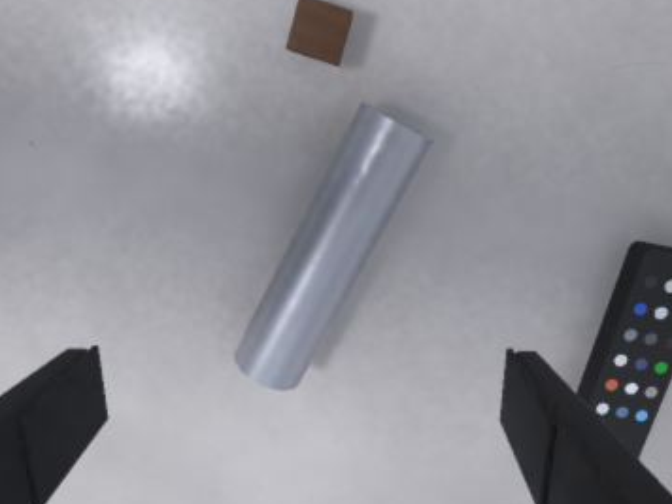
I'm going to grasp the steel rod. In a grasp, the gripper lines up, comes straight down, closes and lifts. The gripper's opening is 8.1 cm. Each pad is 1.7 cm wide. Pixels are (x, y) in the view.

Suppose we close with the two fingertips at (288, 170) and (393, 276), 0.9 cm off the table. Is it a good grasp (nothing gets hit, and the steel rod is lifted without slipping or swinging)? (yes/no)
no
